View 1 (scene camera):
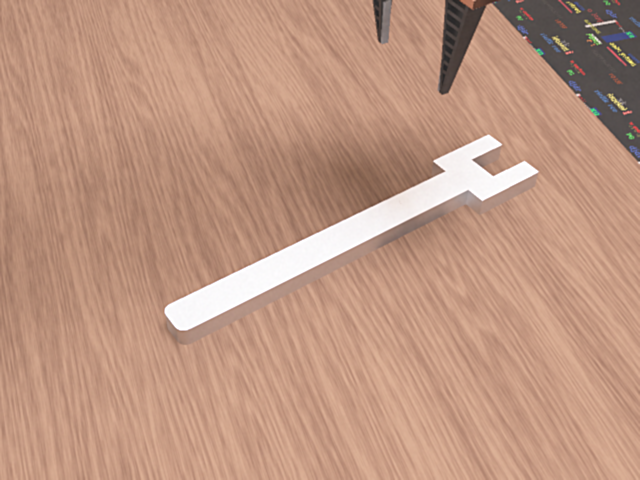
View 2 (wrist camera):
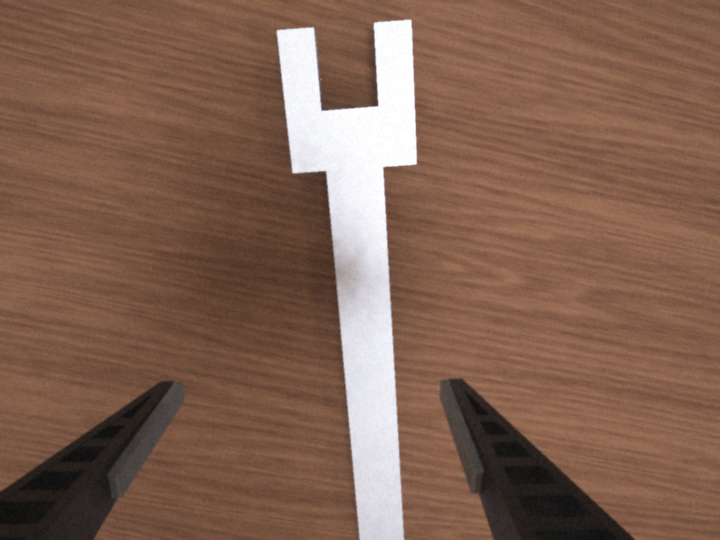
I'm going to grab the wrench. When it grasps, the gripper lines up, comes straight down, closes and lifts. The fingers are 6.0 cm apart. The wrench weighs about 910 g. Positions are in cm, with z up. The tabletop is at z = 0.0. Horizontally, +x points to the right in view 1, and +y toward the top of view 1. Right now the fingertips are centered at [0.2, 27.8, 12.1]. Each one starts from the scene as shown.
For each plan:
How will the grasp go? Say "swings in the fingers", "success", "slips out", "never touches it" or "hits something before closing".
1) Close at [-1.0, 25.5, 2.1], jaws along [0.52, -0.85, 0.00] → never touches it
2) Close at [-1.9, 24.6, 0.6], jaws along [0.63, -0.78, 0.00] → success
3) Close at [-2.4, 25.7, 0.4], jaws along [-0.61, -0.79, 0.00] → hits something before closing
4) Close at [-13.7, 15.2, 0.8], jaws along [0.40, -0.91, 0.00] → swings in the fingers
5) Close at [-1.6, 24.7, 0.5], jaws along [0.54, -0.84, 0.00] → success
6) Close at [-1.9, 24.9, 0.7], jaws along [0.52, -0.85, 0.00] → success
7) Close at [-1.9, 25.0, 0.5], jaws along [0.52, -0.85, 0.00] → success
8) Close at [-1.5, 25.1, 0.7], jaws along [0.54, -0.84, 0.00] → success
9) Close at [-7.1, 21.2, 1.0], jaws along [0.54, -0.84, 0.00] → swings in the fingers
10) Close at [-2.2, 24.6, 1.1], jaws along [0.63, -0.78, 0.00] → success
